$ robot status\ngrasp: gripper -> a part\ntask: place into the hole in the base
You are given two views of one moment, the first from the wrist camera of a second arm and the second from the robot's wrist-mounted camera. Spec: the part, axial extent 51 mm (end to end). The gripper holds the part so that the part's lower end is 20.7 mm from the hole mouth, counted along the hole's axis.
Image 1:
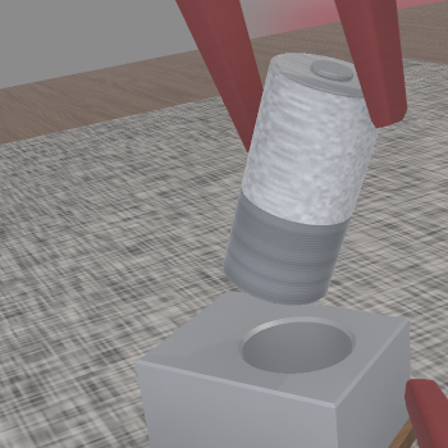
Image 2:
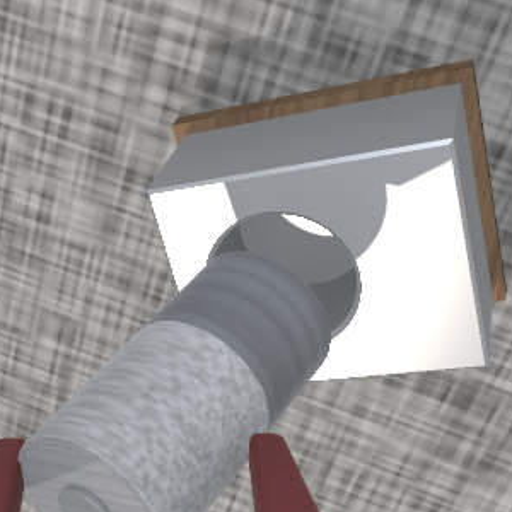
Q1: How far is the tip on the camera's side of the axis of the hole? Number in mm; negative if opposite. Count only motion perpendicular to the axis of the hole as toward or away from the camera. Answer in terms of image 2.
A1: 4.8
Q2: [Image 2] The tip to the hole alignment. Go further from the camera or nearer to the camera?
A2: further
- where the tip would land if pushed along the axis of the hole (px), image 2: (284, 260)
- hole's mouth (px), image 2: (281, 284)
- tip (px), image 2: (262, 316)
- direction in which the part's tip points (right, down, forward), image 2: [0.55, -0.56, 0.62]
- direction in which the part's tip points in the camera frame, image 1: [-0.19, 0.82, 0.54]
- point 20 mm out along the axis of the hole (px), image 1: (290, 271)
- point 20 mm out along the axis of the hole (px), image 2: (260, 338)
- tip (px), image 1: (275, 275)
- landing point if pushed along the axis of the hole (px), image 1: (282, 350)
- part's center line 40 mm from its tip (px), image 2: (129, 465)
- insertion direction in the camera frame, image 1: [0.12, 0.90, 0.43]
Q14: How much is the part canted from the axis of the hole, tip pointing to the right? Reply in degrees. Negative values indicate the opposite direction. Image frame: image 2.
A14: 15
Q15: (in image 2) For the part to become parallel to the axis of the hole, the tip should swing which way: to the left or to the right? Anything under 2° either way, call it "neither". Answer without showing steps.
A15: left
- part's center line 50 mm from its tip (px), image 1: (331, 73)
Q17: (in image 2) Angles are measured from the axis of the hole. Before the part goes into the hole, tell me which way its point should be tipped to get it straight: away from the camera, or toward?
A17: Away
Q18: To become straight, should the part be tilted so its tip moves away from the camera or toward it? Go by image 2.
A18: It should be tilted so its tip moves away from the camera.
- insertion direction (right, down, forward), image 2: [0.28, -0.52, 0.81]
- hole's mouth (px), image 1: (296, 343)
